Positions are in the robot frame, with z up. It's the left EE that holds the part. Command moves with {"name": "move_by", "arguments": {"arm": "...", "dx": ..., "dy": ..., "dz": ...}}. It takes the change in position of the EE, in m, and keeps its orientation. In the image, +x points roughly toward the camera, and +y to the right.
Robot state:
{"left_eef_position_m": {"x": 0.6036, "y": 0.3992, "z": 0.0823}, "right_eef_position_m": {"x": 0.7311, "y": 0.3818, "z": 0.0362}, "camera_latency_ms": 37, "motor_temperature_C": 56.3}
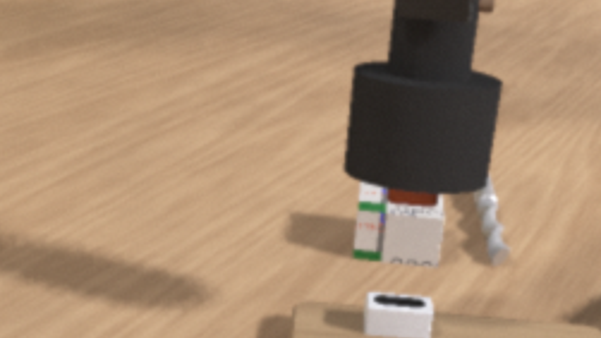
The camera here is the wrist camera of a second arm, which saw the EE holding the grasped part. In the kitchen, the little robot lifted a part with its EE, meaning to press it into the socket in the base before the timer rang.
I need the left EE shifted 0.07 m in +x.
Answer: {"name": "move_by", "arguments": {"arm": "left", "dx": 0.0700, "dy": 0.0000, "dz": 0.0000}}
